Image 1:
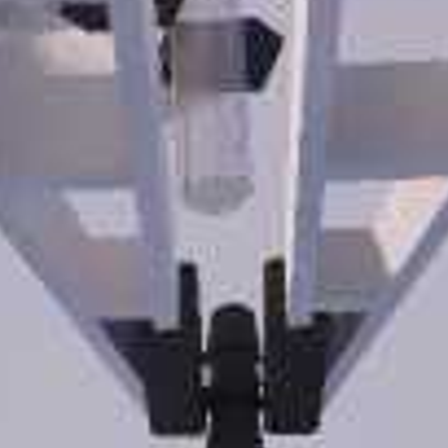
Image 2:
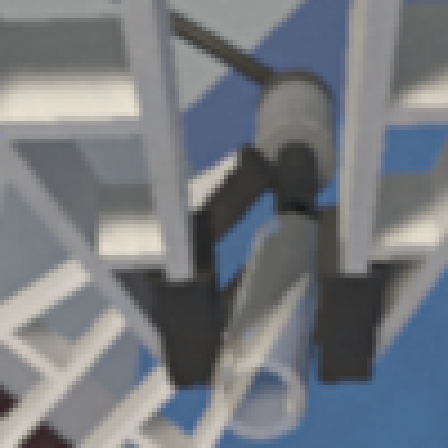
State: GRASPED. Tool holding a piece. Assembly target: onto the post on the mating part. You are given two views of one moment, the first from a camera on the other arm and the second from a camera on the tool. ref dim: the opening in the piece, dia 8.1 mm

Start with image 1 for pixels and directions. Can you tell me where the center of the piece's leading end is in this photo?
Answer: [215, 194]
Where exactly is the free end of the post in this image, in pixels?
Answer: [232, 316]
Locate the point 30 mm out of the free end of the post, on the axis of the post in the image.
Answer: [229, 140]
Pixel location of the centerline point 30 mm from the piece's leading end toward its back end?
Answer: [206, 23]
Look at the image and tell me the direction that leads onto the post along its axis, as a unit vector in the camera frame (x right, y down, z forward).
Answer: [0.00, 0.91, -0.42]
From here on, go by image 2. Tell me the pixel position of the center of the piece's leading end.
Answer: [292, 249]
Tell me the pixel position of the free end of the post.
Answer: [295, 215]
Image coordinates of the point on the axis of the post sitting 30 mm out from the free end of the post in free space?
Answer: [295, 288]
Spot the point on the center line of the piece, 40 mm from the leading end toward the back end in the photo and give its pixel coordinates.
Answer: [260, 386]
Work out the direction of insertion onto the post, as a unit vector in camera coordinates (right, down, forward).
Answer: [0.05, -0.51, 0.86]
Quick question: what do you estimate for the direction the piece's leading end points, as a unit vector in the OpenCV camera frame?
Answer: [0.14, -0.55, 0.82]
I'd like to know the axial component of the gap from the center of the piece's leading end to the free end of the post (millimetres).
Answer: 21.8 mm
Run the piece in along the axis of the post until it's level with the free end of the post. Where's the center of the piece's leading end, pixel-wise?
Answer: [292, 199]
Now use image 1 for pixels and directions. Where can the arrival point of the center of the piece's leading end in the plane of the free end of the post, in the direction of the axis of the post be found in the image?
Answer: [216, 323]
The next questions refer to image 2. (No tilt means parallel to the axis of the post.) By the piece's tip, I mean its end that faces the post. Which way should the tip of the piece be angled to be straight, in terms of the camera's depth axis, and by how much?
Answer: Away from the camera, 2.8°
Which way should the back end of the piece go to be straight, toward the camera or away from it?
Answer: Toward the camera, by 2.8°.
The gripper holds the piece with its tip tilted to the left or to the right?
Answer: The tip is tilted to the right.
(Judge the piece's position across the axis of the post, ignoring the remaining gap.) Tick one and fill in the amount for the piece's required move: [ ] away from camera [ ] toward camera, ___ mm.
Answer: Away from camera, 2.7 mm
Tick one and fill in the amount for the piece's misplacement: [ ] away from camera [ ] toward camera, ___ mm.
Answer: Toward camera, 2.7 mm
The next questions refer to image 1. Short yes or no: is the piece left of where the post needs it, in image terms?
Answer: Yes
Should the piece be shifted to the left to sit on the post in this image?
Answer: No
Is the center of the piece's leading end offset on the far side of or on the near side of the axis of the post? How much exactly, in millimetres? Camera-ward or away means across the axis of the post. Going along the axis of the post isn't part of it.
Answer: Far side, 1.7 mm
